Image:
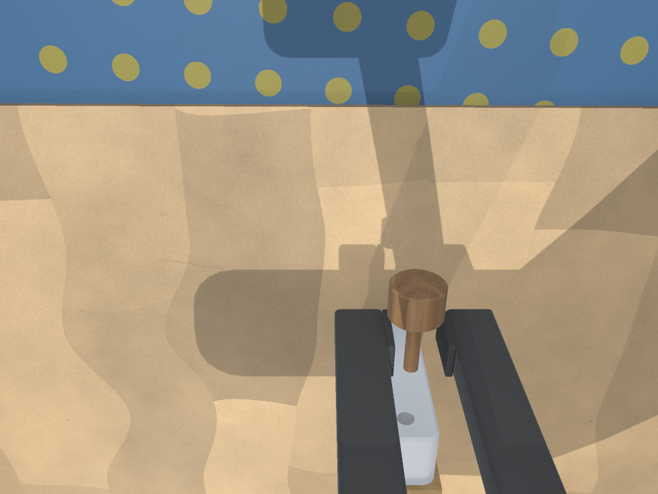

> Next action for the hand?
It's lined up and straight, so guide it straight in.
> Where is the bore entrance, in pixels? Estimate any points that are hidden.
(405, 418)
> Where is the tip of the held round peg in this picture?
(410, 367)
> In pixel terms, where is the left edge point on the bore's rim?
(396, 417)
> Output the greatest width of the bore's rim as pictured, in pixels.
18 px
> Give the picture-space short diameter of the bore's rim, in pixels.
13 px
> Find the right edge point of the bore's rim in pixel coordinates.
(414, 419)
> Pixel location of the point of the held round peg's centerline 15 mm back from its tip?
(414, 326)
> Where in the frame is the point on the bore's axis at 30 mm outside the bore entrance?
(412, 341)
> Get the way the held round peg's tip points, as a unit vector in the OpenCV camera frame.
[0.00, 0.87, 0.50]
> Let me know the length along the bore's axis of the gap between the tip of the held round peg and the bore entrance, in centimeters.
2.1 cm
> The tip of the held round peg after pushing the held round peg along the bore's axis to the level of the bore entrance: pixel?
(405, 418)
